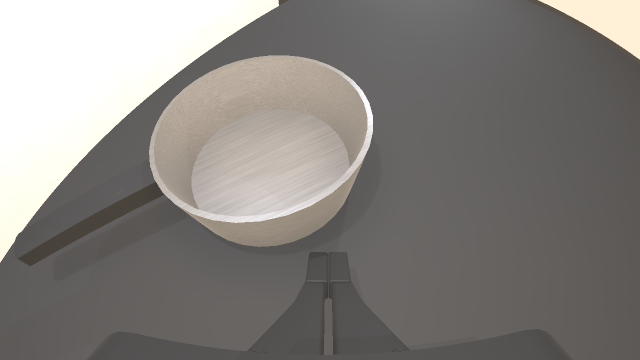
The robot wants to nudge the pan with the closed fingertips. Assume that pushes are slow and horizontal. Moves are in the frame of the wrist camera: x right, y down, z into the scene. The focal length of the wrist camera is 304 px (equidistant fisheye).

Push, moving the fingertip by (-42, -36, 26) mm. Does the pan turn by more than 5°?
Yes
